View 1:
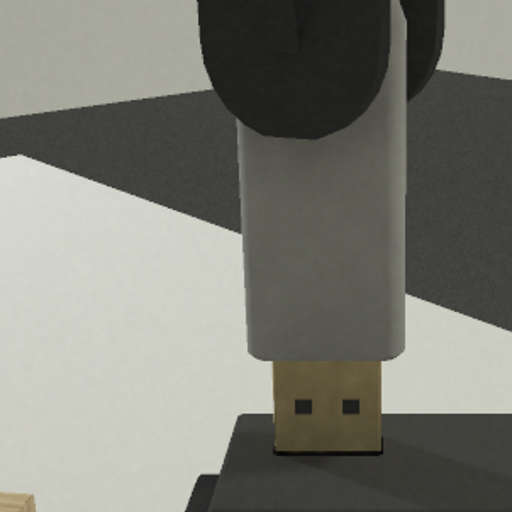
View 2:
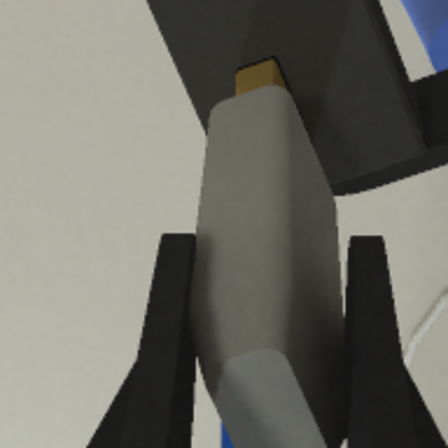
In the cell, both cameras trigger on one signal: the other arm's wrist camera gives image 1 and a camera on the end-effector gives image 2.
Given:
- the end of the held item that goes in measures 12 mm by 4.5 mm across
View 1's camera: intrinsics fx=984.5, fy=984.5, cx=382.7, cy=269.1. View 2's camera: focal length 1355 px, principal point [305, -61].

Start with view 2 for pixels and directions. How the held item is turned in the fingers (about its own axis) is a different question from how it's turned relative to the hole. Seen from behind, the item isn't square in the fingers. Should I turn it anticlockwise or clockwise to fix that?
clockwise
